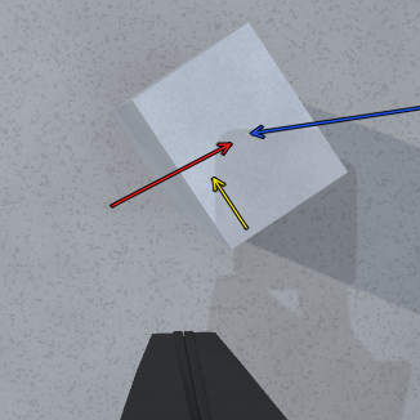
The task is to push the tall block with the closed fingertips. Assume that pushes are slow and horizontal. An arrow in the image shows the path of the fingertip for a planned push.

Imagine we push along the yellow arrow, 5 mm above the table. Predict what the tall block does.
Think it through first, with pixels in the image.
The push goes from (246, 228) to (213, 178).
In the image, it goes mostly up.
The center of mass is at (205, 136). Projected to the push's height, it's at (184, 135).
The push's line passes through the center of mass.
Pushing up, through the center of mass, slides it with almost no turn.
Answer: It slides along with almost no turn.
